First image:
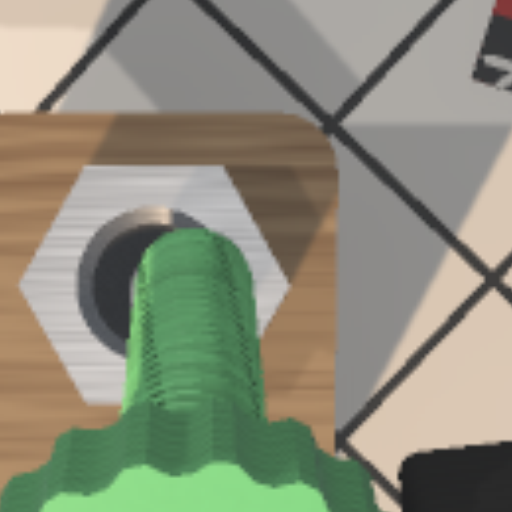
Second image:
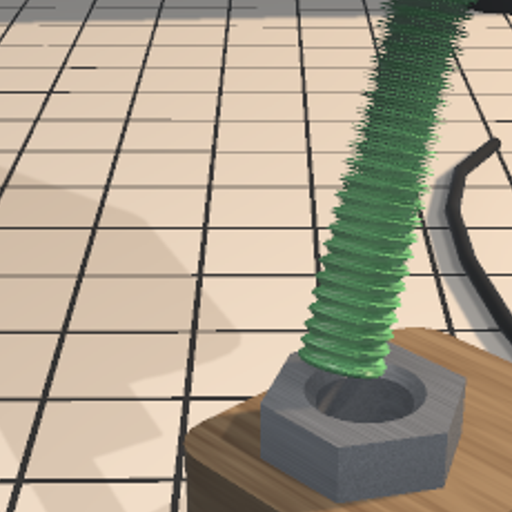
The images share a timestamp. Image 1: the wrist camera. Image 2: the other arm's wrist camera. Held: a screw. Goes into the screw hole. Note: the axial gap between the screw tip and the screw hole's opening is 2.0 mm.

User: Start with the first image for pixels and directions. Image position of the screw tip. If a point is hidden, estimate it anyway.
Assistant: (194, 282)
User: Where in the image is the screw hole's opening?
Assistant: (153, 285)
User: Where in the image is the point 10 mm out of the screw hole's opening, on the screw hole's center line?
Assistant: (145, 282)
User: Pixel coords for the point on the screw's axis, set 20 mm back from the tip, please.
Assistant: (194, 354)
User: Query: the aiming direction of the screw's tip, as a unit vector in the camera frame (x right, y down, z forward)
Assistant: [0.00, -0.45, 0.89]
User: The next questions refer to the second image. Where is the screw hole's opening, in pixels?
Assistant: (365, 390)
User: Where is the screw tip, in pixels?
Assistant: (340, 365)
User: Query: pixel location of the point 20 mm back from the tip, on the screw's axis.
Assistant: (376, 216)
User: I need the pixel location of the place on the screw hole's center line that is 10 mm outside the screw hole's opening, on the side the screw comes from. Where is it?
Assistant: (367, 322)
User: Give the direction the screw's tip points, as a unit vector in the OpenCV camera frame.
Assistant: [-0.23, 0.94, 0.25]
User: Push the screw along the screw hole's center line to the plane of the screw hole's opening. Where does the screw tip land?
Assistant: (339, 379)
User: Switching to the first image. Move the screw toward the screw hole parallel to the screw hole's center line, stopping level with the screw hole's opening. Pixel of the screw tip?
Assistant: (195, 282)
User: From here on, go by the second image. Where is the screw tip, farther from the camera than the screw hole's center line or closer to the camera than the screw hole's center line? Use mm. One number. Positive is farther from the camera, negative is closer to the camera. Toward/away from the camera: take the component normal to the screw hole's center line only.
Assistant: +2.7
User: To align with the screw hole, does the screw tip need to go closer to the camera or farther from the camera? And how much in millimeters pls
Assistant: 2.7 mm closer
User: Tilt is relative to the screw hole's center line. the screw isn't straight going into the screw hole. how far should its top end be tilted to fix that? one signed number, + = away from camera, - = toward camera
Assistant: -17.0°
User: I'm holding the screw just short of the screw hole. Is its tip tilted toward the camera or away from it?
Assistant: Toward the camera.
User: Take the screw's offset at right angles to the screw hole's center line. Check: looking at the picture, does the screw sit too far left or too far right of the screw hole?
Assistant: Too far left
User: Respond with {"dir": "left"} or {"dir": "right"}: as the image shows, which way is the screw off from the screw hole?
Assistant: {"dir": "left"}
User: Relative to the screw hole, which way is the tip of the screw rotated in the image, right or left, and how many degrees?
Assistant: Left, 11.8 degrees
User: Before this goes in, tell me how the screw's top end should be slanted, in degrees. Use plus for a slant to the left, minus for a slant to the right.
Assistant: +11.8°
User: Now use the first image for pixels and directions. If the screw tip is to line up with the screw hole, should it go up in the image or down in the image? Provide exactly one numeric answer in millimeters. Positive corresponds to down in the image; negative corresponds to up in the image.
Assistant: +0.3
